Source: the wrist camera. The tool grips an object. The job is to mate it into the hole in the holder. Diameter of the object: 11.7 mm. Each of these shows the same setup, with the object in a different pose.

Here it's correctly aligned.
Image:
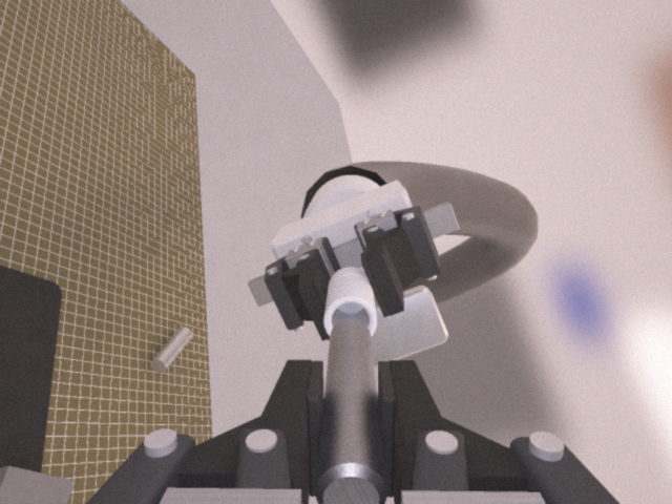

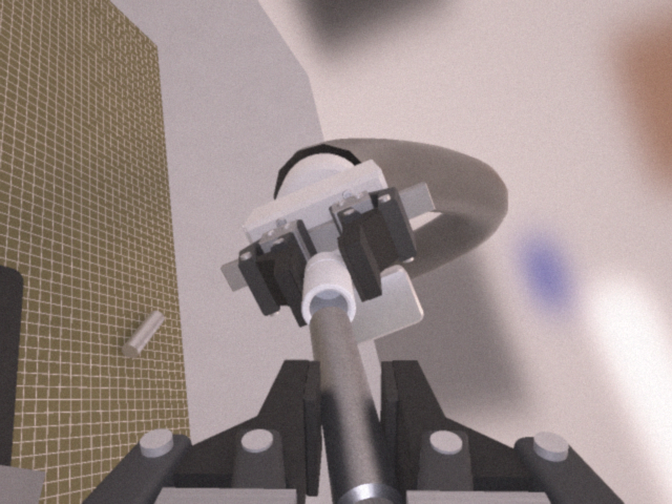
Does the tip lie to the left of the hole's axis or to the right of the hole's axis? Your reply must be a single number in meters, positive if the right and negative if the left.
0.0000

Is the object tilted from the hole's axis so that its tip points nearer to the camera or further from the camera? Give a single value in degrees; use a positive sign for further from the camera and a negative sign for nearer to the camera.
-5

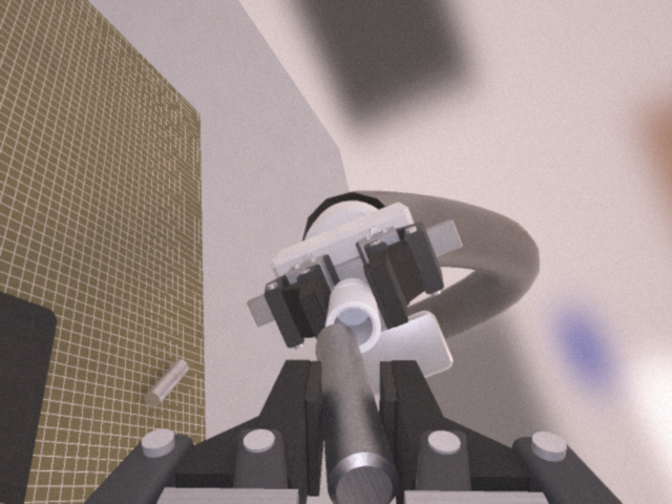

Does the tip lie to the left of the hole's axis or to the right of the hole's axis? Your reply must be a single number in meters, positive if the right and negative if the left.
-0.0048

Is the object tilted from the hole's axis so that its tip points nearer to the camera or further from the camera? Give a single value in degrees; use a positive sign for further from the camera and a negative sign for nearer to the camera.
-2

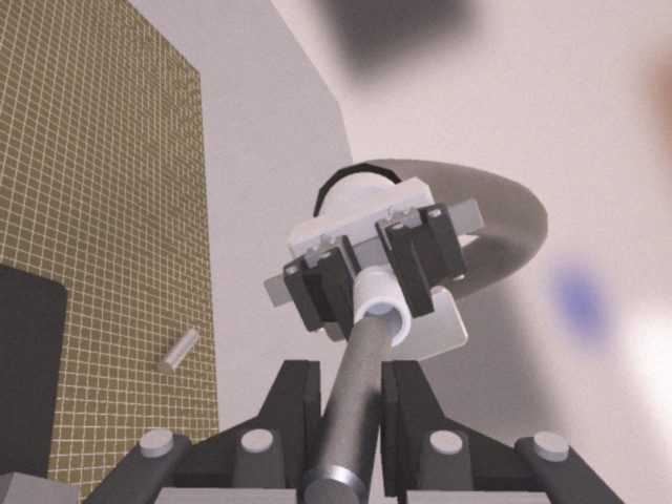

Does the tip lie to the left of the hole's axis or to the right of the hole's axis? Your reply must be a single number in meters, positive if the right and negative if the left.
-0.0032

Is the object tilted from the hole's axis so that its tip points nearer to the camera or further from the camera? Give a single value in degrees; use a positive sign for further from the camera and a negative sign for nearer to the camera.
0

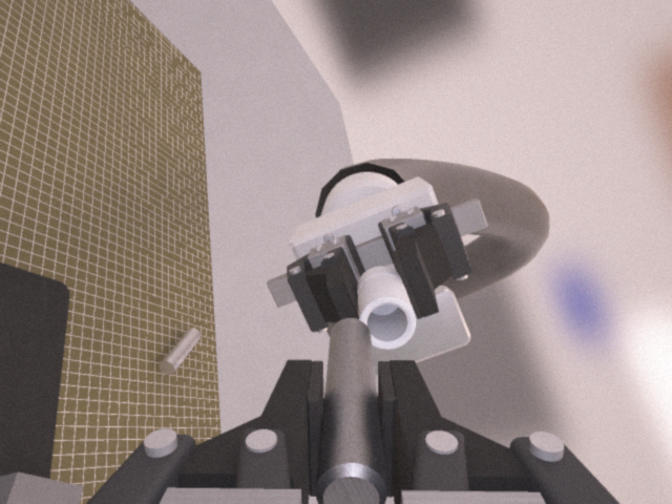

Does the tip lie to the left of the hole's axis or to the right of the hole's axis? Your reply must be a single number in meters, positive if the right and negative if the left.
-0.0110

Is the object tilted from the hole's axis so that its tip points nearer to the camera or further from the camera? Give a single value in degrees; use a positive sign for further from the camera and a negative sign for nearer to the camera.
0
